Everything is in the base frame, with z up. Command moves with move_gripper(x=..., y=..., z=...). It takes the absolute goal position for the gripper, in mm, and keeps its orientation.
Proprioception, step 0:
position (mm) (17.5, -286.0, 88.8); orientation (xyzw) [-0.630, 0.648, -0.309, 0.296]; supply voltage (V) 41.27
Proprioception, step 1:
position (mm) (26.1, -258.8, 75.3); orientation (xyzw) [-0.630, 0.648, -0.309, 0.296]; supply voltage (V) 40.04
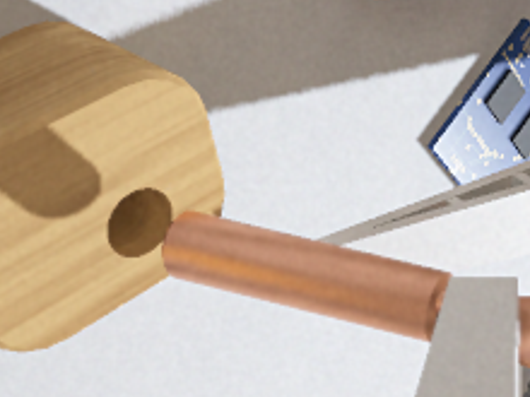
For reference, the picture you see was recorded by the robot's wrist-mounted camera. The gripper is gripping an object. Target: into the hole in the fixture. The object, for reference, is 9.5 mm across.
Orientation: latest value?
[-0.630, 0.648, -0.309, 0.296]

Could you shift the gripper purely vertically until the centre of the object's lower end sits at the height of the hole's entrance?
move_gripper(x=26.1, y=-258.8, z=65.1)

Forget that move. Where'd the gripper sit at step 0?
(17.5, -286.0, 88.8)

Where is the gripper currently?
(26.1, -258.8, 75.3)

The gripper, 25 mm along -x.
move_gripper(x=1.1, y=-258.8, z=75.3)
